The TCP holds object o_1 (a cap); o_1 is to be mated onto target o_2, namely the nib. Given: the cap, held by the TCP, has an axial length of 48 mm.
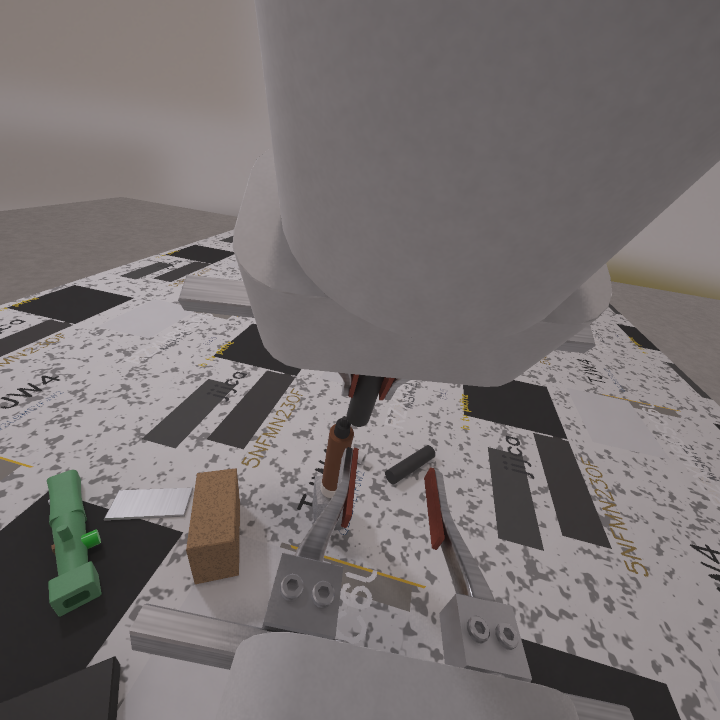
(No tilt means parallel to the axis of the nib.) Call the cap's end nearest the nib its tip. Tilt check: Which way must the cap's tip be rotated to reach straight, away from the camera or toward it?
The tip must be rotated 4° toward the camera.
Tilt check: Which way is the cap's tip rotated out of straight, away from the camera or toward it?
The tip is rotated 4° away from the camera.
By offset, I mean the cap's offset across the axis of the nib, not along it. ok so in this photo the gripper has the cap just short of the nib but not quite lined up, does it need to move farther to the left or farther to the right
farther to the left
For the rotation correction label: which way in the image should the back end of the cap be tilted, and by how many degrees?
Left, 2°
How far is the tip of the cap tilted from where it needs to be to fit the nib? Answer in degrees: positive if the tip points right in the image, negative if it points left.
-2°
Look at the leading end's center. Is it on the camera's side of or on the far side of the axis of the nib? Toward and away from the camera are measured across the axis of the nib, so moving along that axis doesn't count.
far side
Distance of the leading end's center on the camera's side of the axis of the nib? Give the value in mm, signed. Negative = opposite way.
-2
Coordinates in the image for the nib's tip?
[344, 418]
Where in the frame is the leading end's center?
[357, 417]
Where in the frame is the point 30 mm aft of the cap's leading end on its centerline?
[369, 379]
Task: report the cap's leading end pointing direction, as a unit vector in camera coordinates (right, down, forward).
[-0.18, 0.68, 0.71]
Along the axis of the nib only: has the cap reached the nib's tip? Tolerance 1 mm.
yes
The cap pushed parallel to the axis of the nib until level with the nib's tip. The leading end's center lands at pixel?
[357, 417]
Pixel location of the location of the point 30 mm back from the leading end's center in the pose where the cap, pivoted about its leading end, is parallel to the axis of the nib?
[367, 375]
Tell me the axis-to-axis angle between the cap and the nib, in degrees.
4°
